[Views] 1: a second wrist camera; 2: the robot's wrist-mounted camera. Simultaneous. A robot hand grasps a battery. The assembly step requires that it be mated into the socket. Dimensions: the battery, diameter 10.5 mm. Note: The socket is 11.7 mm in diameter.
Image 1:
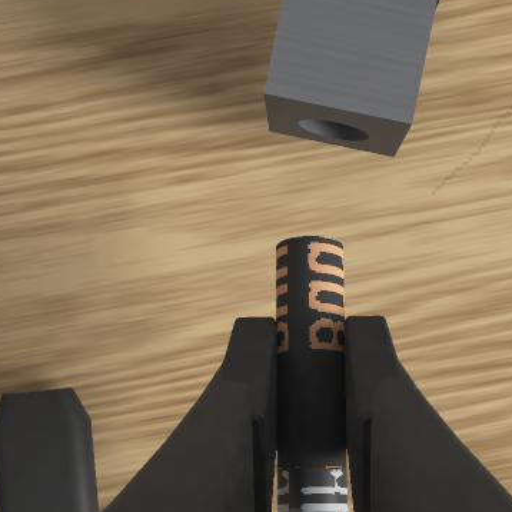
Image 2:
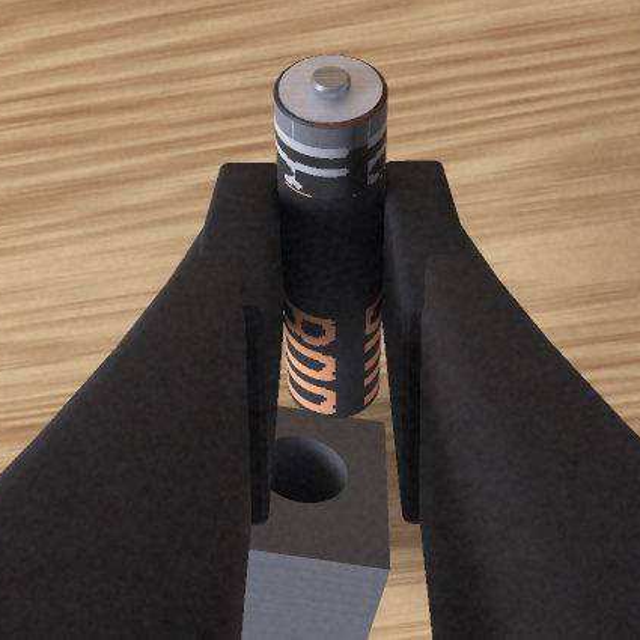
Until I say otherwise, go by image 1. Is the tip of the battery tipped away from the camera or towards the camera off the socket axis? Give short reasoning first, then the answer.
If it were straight, the battery would be seen about 85° from end-on
It's seen about 72° from end-on
Its back end leans 85 - 72 = 13° towards the camera, so its tip points away from the camera
So: Away

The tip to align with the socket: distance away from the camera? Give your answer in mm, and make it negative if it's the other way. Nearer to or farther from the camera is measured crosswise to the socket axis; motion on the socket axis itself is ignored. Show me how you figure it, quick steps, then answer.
Image 1: tip at (309, 244), socket at (333, 130)
Image 2: tip at (333, 383), socket at (301, 468)
Let g be the gap along the axis, d the offset away from image 1's camera, and s the offset to the right in image 1
s ≈ -0.2 mm
In image 1 it looks 17.7 mm out along the axis: 0.98 g + 0.21 d = 17.7
In image 2 it looks 10.2 mm out along the axis: 0.73 g + 0.68 d - 0.1 s = 10.2
Solving: g = 19.3 mm, d = -5.7 mm
So: 5.7

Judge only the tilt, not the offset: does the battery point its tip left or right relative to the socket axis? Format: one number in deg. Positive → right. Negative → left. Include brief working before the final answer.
Tip at (309, 244)
30 mm back along its center line: (311, 436)
If it were straight, that would be at (271, 432)
The difference has a component of 38.9 px right
At about 6.51 px/mm, that's 38.9 / 6.51 = 6.0 mm
Its back end leans asin(6.0 / 30) = 12° that way, so its tip points left
So: -12
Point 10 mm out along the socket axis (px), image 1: (321, 191)
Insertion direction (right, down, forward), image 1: [0.20, -0.98, -0.03]
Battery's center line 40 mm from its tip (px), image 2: (330, 120)
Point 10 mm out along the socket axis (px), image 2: (317, 409)
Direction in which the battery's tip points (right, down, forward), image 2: [0.01, 0.69, 0.72]
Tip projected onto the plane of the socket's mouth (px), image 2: (302, 503)
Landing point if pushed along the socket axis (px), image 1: (334, 121)

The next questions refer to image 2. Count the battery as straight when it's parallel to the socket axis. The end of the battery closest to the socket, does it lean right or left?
It leans right.

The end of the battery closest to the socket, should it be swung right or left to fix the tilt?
It should be swung left.
